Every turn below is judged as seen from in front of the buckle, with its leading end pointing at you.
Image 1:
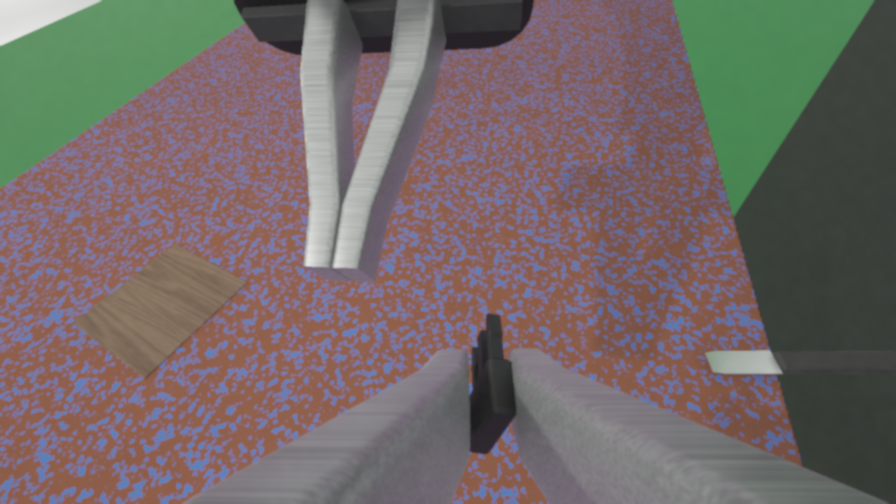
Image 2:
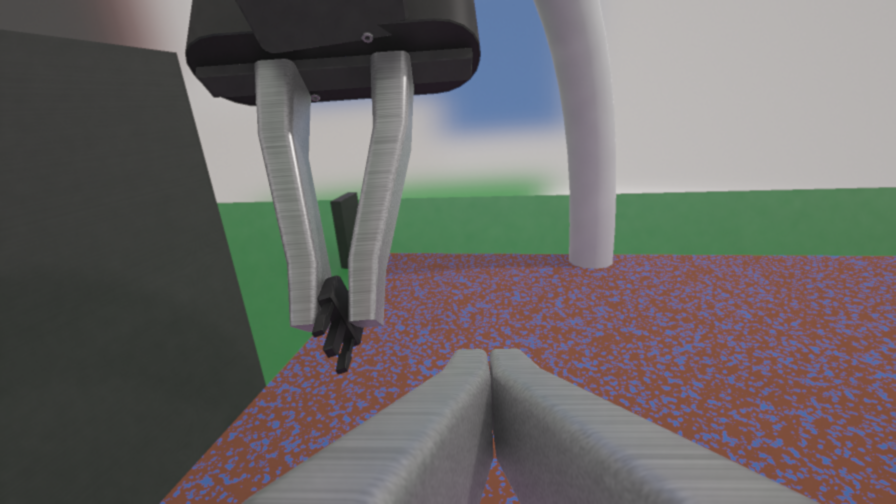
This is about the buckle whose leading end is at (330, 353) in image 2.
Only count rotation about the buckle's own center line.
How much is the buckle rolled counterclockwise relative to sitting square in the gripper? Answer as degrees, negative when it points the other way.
16
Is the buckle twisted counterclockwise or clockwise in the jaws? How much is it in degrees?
Counterclockwise, 16°
